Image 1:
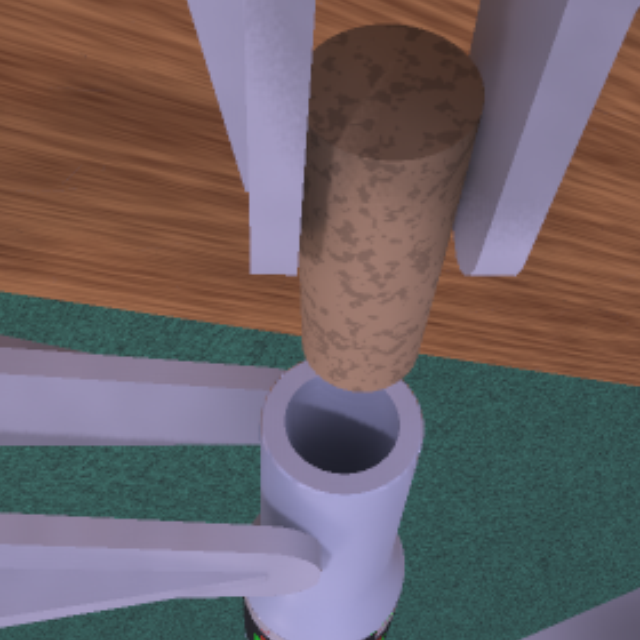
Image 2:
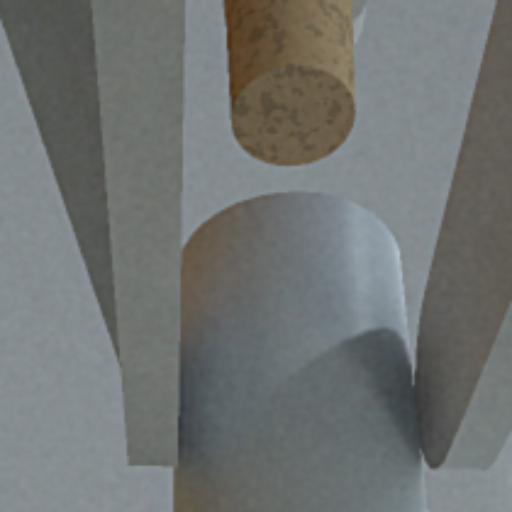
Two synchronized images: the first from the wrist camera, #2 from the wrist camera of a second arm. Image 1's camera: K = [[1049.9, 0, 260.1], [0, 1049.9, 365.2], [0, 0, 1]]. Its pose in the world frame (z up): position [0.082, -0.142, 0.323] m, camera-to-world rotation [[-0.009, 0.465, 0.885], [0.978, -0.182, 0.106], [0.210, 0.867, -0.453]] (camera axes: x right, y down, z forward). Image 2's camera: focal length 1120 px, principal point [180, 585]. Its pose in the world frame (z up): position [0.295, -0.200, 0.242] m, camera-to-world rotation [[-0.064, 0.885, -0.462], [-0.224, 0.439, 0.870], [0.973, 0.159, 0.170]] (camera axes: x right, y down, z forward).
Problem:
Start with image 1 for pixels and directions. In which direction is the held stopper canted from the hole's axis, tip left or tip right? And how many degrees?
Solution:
right, 1°

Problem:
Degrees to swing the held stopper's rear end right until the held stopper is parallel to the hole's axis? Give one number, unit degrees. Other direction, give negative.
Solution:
1

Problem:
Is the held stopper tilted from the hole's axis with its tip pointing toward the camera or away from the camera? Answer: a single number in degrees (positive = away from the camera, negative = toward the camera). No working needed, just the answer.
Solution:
1

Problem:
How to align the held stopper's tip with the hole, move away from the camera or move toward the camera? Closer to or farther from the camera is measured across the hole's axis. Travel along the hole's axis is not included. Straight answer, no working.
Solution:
away
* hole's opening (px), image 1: [342, 421]
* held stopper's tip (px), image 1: [360, 341]
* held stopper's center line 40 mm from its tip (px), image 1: [389, 93]
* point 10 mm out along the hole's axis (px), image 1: [347, 385]
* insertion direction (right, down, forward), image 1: [0.00, 0.51, 0.86]
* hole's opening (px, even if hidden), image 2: [287, 273]
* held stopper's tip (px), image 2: [292, 118]
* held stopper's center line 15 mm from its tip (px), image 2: [289, 26]
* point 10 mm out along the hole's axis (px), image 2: [283, 201]
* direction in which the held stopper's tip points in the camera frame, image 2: [-0.01, 0.90, -0.44]
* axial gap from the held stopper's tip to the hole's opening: 23.2 mm
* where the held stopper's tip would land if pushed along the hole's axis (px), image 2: [301, 278]
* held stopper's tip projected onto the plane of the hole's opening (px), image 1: [347, 431]

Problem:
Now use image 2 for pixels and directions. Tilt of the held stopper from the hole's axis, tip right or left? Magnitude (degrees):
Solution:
left, 1°
